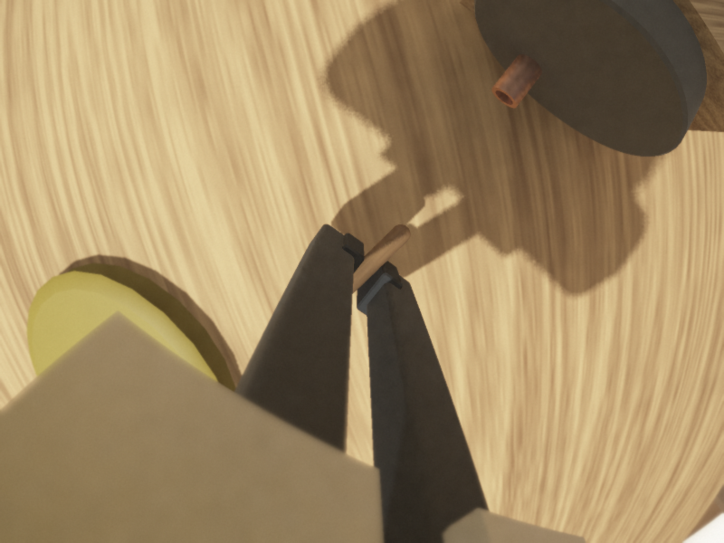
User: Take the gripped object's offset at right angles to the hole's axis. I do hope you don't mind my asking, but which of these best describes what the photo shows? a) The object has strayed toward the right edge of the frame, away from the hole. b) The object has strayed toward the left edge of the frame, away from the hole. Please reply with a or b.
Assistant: a
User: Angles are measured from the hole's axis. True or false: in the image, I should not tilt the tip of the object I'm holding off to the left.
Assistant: False
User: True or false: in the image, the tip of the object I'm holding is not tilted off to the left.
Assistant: True
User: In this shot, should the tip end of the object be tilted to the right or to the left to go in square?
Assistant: It should be tilted to the left.
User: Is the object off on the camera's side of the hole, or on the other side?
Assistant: the other side
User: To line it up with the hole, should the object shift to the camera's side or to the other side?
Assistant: the camera's side
